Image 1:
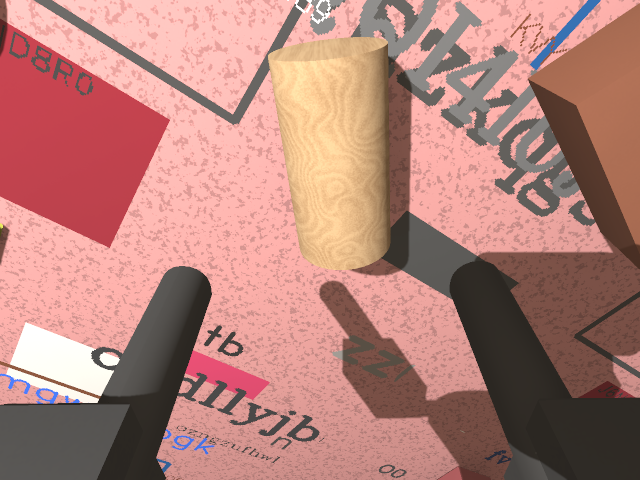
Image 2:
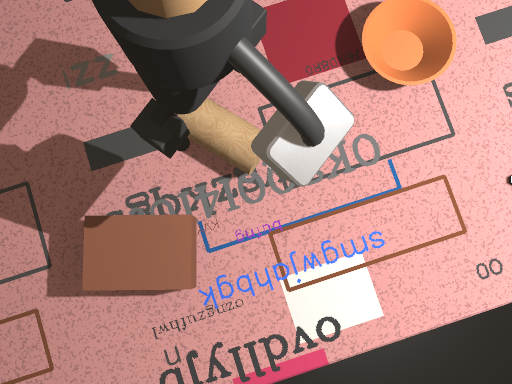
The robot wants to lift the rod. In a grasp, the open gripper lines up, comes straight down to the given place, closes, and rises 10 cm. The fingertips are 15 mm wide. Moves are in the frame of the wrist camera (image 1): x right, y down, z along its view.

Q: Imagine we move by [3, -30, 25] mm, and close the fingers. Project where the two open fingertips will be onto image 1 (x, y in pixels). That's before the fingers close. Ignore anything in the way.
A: [239, 188] and [432, 184]

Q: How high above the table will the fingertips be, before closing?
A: 45 mm

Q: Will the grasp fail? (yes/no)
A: yes

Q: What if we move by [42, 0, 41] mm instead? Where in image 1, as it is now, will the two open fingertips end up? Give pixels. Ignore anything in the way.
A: [352, 271] and [526, 268]

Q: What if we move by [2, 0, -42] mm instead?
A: [156, 310] and [540, 304]

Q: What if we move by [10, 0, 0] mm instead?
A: [247, 283] and [484, 279]

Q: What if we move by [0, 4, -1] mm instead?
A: [211, 297] and [449, 293]
